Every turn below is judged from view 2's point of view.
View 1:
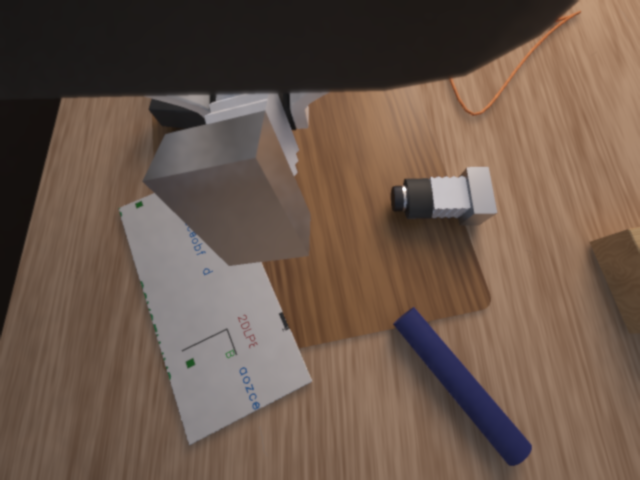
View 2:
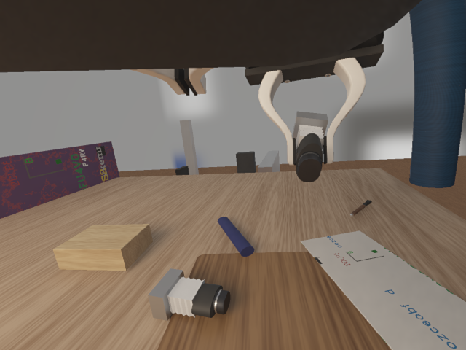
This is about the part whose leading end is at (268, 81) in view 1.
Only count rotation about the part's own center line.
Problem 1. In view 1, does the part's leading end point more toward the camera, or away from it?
Away
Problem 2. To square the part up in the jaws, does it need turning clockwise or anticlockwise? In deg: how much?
Anticlockwise, 13°
